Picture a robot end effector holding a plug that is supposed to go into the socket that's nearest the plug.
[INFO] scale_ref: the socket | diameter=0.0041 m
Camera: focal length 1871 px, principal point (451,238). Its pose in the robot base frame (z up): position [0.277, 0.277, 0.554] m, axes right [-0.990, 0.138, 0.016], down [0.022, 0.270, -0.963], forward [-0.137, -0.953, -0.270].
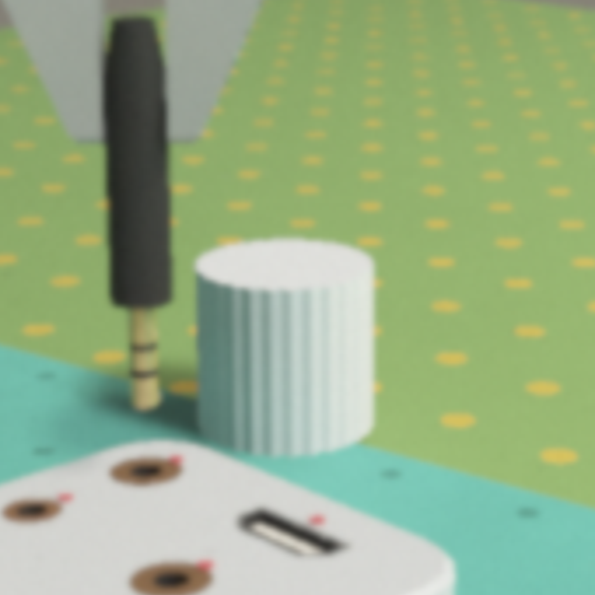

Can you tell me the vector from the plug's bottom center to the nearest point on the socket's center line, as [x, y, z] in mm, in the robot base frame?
[0.0, 3.8, 0.0]
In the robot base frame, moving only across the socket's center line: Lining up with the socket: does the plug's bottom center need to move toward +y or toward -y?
+y
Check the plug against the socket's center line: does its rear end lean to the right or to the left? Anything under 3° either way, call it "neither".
neither
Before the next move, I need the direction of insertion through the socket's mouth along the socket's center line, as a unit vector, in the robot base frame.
[0.00, 0.00, -1.00]
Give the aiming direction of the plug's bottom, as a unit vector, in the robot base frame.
[0.00, 0.00, -1.00]
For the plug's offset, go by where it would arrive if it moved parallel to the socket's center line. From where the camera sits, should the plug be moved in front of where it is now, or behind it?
in front
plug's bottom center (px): (144,405)
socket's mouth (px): (146,471)
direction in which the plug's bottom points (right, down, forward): [-0.02, 0.96, 0.27]
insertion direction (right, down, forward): [-0.02, 0.96, 0.27]
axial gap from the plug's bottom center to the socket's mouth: 7.4 mm
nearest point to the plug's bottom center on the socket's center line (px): (144,416)
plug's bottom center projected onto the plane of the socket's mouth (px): (146,459)
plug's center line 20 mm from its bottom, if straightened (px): (140,254)
